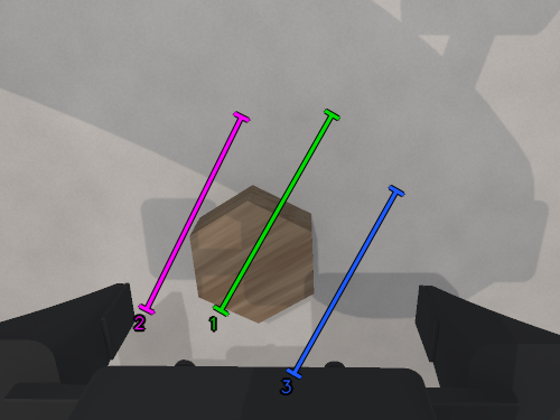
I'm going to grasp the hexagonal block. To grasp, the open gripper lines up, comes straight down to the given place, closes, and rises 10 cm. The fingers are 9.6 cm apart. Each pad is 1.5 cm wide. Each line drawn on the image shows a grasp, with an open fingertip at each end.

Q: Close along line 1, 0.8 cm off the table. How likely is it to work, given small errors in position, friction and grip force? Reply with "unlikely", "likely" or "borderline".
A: likely
